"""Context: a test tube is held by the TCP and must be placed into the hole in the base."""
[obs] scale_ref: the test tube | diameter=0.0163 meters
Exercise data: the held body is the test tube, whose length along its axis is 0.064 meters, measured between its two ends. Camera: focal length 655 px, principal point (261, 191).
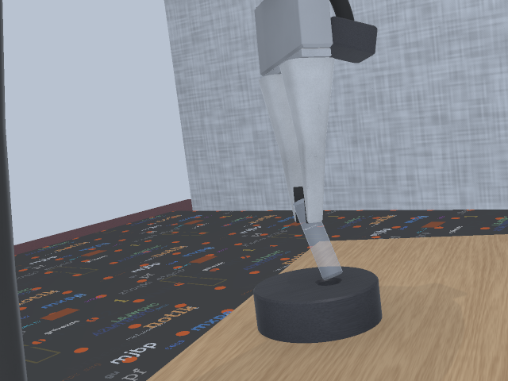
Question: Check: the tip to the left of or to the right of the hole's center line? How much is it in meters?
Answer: right, 0.0040 m
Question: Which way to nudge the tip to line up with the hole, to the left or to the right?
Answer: left
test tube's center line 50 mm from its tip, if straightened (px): (326, 212)
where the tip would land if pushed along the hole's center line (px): (333, 280)
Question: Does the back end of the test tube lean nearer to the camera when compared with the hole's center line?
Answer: no
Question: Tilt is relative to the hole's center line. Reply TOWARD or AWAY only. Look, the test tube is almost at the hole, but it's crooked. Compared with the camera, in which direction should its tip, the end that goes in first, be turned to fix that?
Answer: AWAY
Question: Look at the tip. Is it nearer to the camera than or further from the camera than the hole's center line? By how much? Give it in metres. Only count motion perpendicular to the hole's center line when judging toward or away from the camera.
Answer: Hard to tell from this view: probably between 0.0010 m nearer and 0.0120 m further. A closer look or another angle would help.
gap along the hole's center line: 0.0033 m
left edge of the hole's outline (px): (317, 282)
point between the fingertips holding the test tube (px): (308, 222)
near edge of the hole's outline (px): (328, 284)
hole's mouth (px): (328, 281)
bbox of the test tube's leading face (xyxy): [324, 272, 342, 280]
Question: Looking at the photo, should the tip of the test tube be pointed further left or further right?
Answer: It should be pointed further left.
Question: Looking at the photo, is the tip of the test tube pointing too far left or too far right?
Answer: It's pointing too far right.
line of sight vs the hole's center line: 74 deg
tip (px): (333, 276)
